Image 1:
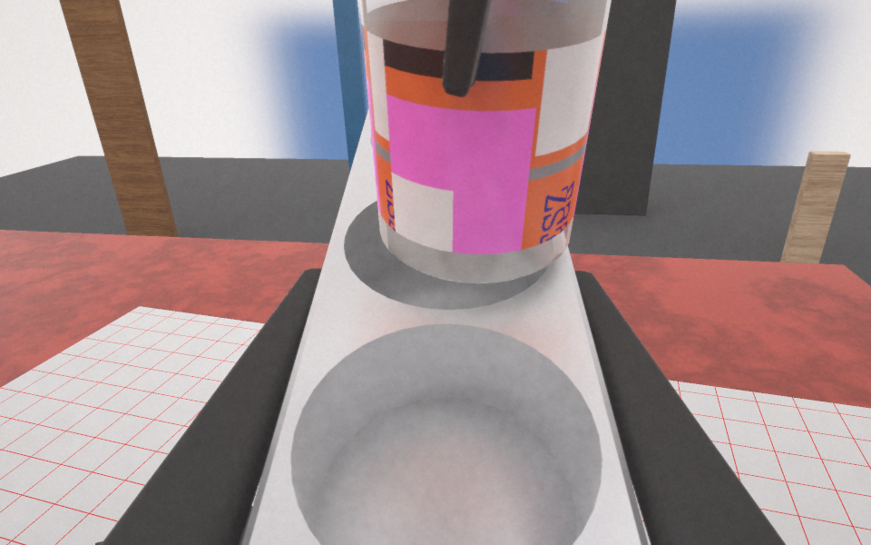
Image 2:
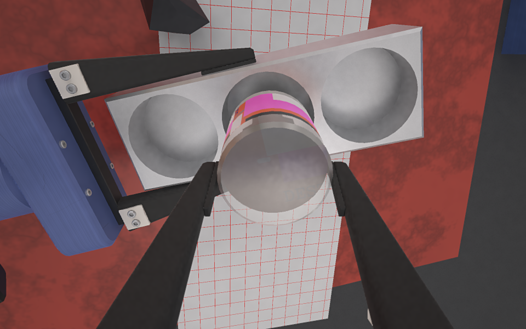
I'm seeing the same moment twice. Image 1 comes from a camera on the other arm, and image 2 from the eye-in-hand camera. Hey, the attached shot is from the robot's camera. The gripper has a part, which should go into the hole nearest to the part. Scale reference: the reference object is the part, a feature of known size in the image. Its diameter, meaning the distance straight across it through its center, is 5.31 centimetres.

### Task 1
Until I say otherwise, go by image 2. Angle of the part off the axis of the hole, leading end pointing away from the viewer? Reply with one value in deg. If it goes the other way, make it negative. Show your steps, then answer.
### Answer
Leading end at [270, 131]
50 mm back along its center line: [273, 162]
If it were straight, that would be at [269, 164]
The difference has a component of 1.4 px toward the viewer
At about 1.8 px/mm, that's 1.4 / 1.8 = 0.8 mm
Its rear end leans asin(0.8 / 50) = 1° that way, so its leading end points away from the viewer
Final answer: 1
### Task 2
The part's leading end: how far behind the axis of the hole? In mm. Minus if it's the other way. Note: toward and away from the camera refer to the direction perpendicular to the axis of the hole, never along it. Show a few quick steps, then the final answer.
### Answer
Image 2: leading end at [270, 131], hole at [268, 119]
Image 1: leading end at [474, 229], hole at [448, 237]
Let g be the gap along the axis, d the offset away from image 2's camera, and s the offset to the right in image 2
s ≈ 1.8 mm
In image 2 it looks 7.6 mm out along the axis: 0.29 g + 0.96 d - 0.01 s = 7.6
In image 1 it looks 2.3 mm out along the axis: 0.81 g - 0.15 d + 0.57 s = 2.3
Solving: g = 2.9 mm, d = 7.1 mm
Final answer: 7.1
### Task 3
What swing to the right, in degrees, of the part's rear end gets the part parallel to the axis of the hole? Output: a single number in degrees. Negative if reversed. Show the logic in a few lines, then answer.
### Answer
Leading end at [270, 131]
50 mm back along its center line: [273, 162]
If it were straight, that would be at [269, 164]
The difference has a component of 4.4 px to the right
At about 1.98 px/mm, that's 4.4 / 1.98 = 2.2 mm
Its rear end leans asin(2.2 / 50) = 3° that way, so its leading end points to the left
Final answer: -3
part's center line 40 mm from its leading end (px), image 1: [480, 87]
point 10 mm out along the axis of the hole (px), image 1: [448, 208]
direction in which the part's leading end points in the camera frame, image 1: [0.00, 0.79, 0.62]
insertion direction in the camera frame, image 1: [0.00, 0.76, 0.65]
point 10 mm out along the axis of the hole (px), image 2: [267, 124]
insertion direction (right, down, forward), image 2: [0.01, -0.43, 0.90]
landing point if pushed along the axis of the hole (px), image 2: [270, 129]
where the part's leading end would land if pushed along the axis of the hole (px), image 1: [474, 237]
